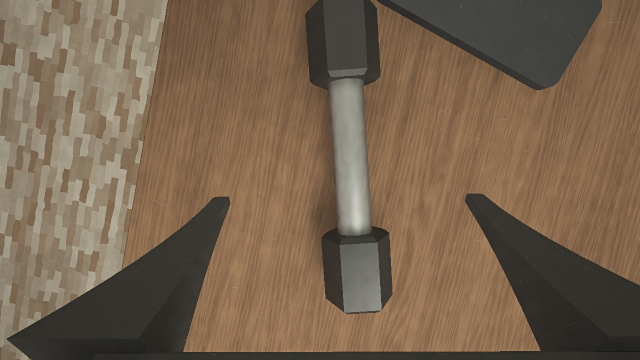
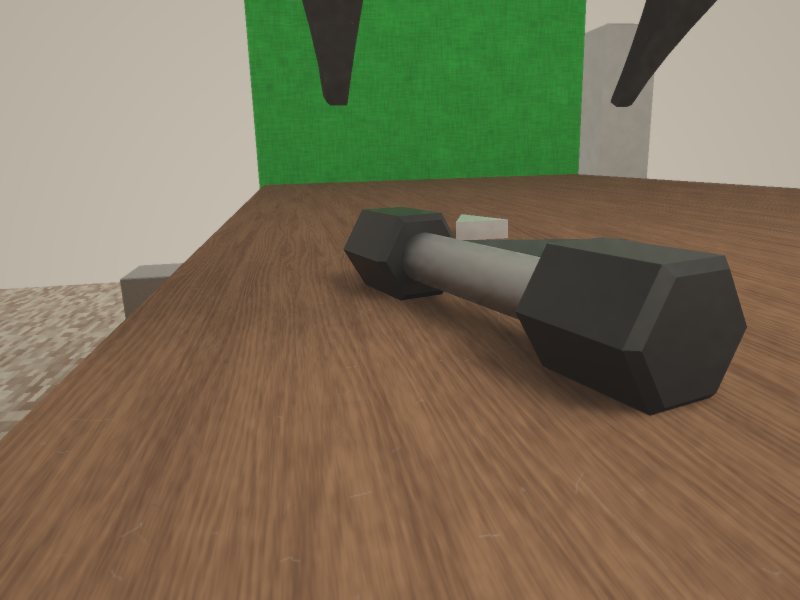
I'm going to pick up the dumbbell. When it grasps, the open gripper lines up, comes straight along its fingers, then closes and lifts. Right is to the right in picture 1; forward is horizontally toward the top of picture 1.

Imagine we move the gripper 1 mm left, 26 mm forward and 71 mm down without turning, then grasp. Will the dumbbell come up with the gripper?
Yes.

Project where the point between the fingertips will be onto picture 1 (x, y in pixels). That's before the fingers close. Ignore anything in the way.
(337, 148)

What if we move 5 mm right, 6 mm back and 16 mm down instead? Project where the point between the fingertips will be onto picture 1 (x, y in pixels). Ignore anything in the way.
(353, 205)

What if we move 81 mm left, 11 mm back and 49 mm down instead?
(213, 205)

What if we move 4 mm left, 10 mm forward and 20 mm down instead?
(335, 175)

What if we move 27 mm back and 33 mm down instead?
(342, 237)
